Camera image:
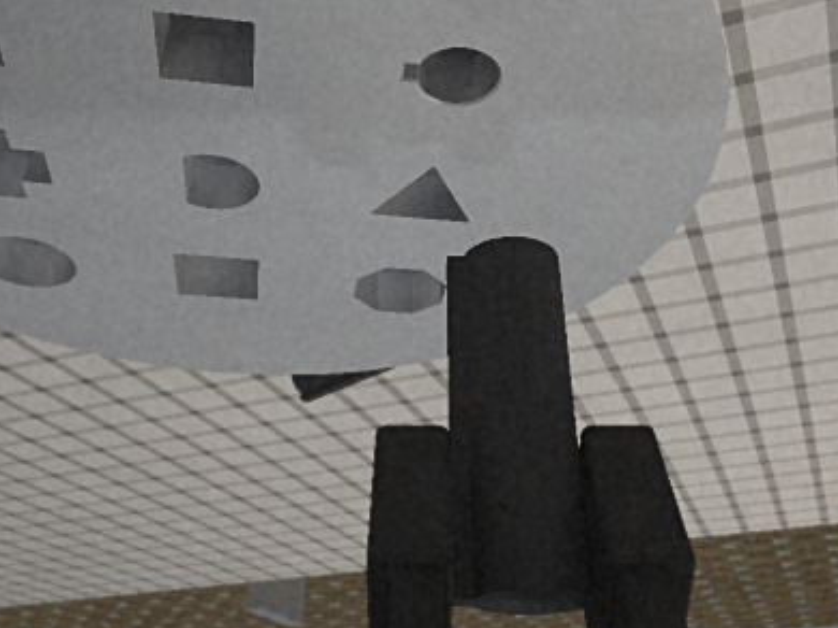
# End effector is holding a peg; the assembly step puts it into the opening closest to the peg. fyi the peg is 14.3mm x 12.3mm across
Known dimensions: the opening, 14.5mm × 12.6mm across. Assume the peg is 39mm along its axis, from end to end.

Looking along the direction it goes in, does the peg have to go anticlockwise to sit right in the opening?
No
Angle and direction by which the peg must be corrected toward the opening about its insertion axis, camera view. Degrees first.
9° clockwise
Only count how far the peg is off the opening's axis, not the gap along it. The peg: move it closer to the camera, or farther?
Farther
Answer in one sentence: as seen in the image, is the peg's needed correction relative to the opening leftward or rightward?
Its needed correction is leftward.
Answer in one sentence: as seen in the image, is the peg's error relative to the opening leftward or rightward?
Its error is rightward.
